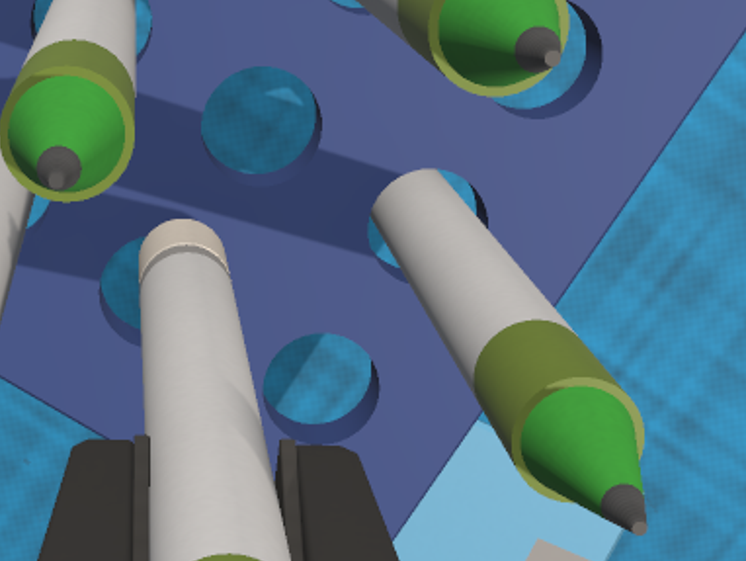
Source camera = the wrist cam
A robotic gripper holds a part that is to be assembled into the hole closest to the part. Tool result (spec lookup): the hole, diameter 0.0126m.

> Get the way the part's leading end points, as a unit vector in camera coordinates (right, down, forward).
[0.03, -0.31, 0.95]
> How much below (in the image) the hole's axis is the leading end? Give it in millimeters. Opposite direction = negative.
-4.1
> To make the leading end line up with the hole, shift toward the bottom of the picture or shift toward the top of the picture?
down
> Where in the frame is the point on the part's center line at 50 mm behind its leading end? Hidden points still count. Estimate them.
(200, 406)
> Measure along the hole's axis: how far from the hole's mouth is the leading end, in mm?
Hard to tell from nearly end-on: probably 0 to 14 mm. A side view would settle it.
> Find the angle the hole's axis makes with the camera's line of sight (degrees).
13°
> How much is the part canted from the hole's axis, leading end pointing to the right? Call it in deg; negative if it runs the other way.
-1
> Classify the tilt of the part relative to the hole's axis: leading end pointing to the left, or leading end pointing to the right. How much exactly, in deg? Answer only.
left, 1°
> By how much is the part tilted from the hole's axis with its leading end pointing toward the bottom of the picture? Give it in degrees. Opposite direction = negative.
-2
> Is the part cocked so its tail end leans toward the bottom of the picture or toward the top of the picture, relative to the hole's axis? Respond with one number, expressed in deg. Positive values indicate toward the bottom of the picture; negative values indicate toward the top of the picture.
+2
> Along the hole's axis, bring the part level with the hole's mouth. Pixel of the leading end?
(181, 255)
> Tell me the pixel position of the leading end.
(181, 259)
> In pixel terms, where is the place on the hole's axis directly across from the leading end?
(157, 297)
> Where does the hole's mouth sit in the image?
(157, 292)
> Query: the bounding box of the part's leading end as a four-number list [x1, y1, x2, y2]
[148, 226, 215, 291]
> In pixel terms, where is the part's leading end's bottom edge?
(181, 292)
